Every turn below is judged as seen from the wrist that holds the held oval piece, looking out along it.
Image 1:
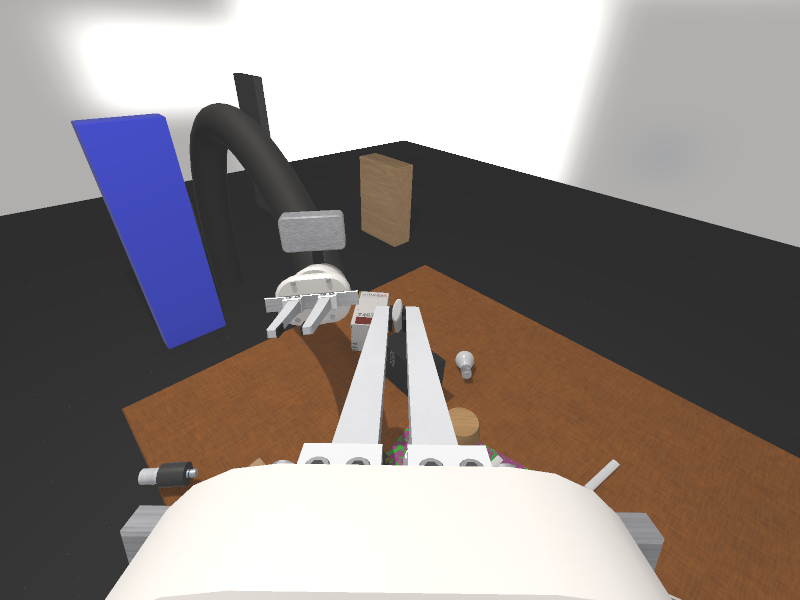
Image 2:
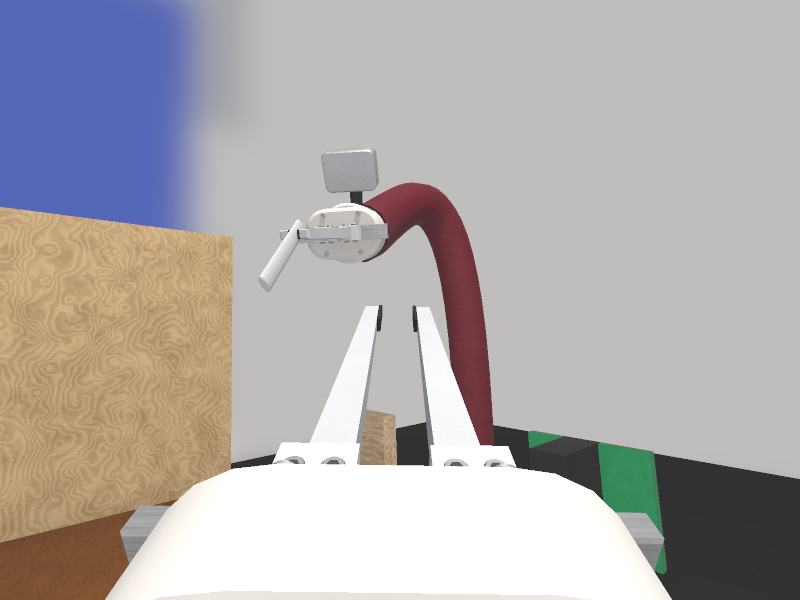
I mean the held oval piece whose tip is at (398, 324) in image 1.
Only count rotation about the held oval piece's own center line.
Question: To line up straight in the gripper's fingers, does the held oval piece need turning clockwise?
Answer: No

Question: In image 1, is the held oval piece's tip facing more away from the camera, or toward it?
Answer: Away
